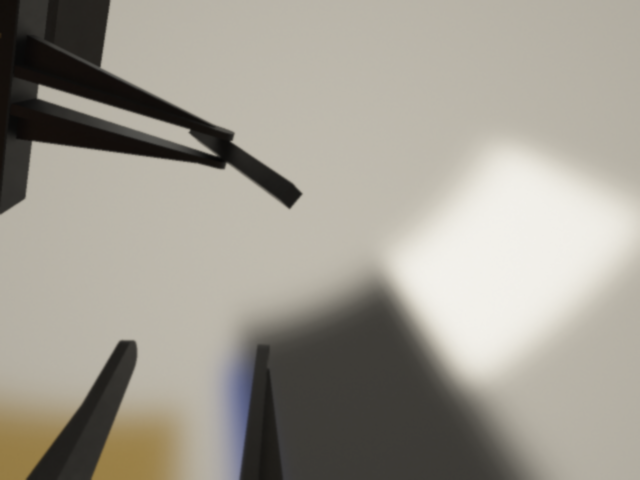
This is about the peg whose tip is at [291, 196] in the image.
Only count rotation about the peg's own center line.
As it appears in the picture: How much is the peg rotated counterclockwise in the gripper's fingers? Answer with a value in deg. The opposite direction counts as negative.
-29
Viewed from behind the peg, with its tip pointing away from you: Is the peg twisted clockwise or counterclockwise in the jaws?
counterclockwise
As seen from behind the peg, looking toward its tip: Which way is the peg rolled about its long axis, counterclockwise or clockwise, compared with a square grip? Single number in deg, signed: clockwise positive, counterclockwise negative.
-29
